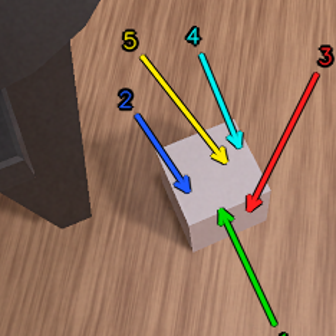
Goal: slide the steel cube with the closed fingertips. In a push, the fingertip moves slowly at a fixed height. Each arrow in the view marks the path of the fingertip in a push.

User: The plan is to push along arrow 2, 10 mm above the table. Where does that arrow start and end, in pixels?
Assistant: From [137, 115] to [187, 190]

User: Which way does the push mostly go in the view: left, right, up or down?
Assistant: down

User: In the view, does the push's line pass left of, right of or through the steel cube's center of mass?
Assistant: Left of it

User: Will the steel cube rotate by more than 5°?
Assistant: Yes.
